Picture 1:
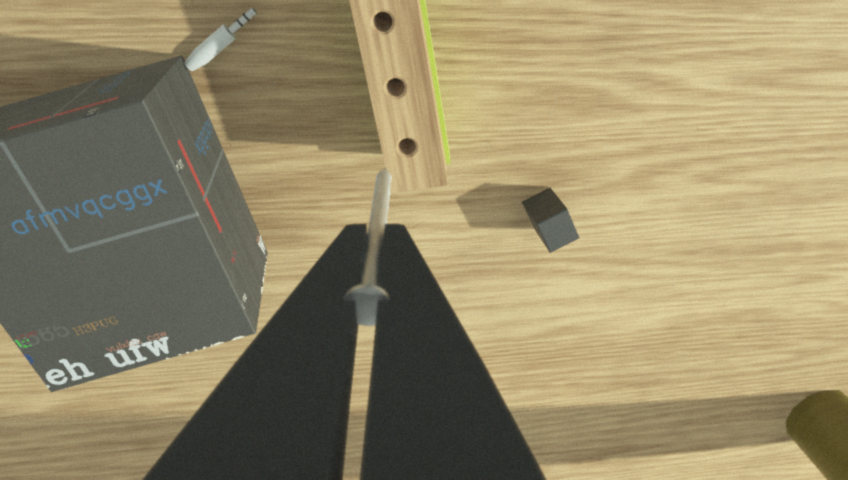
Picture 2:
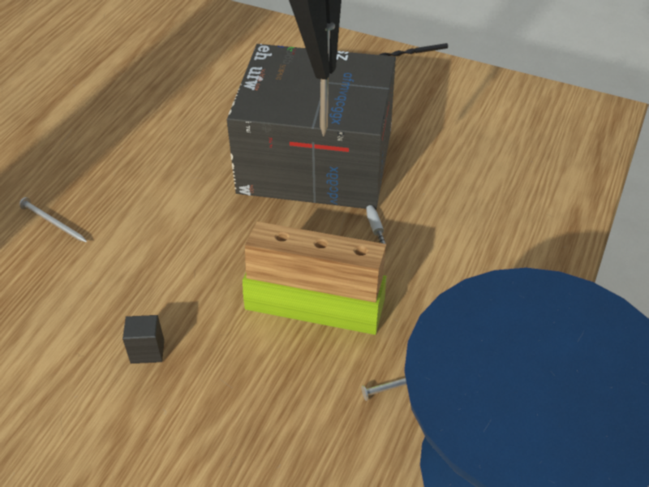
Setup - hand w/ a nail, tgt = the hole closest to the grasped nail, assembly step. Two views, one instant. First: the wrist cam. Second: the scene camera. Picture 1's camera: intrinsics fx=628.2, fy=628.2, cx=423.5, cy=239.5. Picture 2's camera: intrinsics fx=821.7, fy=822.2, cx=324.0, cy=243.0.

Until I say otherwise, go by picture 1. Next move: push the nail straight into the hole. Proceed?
Yes. It's lined up and straight, so push it straight in.
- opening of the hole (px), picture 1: (395, 87)
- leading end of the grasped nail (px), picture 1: (385, 168)
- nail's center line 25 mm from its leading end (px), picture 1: (379, 211)
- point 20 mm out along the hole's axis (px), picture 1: (393, 104)
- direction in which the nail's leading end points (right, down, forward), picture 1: [0.00, -0.51, 0.86]
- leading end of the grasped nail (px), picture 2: (323, 136)
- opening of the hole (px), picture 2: (321, 243)
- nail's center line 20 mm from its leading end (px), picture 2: (324, 102)
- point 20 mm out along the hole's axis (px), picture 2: (321, 216)
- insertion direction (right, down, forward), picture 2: [-0.03, 0.77, 0.64]
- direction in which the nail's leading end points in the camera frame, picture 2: [-0.02, 0.77, 0.63]
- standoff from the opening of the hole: 73.6 mm
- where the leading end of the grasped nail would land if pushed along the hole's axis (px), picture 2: (320, 243)
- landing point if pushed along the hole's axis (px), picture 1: (395, 89)

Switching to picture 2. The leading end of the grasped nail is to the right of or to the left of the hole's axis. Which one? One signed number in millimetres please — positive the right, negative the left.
-0.4
